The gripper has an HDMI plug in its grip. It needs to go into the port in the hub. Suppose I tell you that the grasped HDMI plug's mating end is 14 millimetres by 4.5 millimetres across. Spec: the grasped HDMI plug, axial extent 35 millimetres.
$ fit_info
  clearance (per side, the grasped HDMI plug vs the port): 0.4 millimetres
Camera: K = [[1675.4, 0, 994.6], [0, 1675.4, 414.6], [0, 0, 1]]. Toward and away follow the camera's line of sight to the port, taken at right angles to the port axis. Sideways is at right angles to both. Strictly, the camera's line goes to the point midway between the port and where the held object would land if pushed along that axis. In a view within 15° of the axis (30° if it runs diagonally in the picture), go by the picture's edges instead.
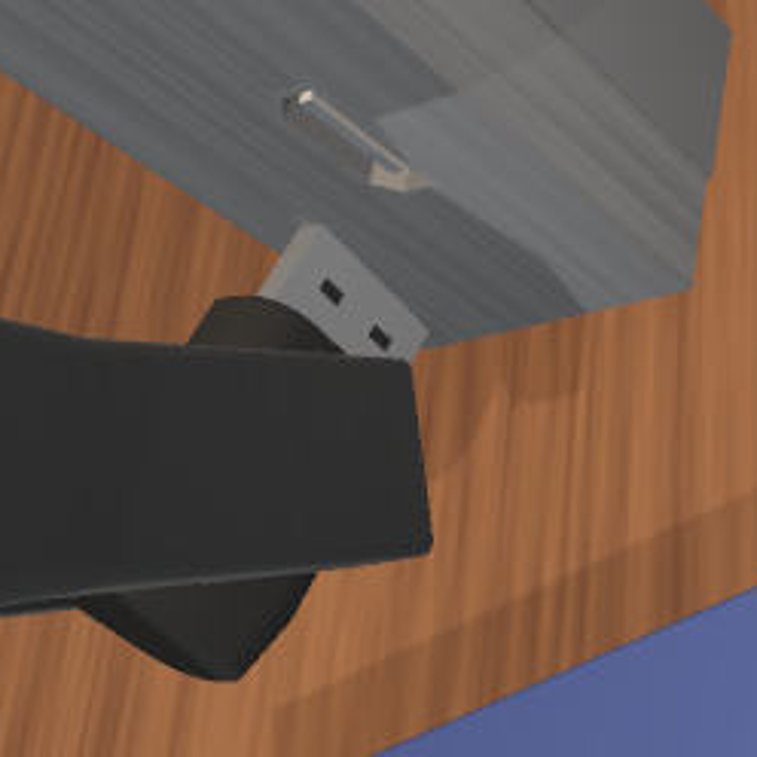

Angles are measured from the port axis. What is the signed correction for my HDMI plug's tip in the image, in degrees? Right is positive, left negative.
-14.2°

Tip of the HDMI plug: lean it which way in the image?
Left

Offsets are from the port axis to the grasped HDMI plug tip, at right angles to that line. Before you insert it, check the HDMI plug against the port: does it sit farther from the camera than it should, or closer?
Farther

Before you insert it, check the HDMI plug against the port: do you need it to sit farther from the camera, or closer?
Closer

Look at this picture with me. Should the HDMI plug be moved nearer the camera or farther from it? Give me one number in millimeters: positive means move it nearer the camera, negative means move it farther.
+2.5 mm

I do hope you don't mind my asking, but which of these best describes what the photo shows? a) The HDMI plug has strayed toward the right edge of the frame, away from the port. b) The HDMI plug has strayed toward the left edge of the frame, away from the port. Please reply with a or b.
a
